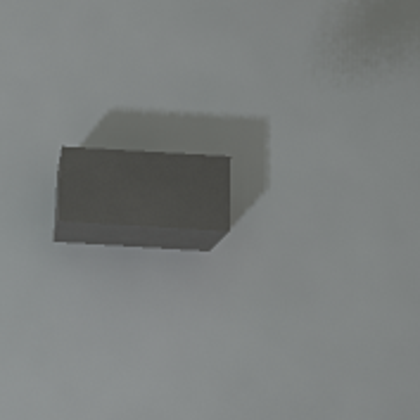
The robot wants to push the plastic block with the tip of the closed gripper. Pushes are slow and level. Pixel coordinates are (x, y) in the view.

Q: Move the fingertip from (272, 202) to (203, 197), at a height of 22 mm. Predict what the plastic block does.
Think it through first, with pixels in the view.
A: In the view, it goes mostly left.
The center of mass is at (138, 200). Projected to the push's height, it's at (141, 194).
The push's line passes through the center of mass.
Pushing left, through the center of mass, slides it with almost no turn.
Answer: It slides along with almost no turn.
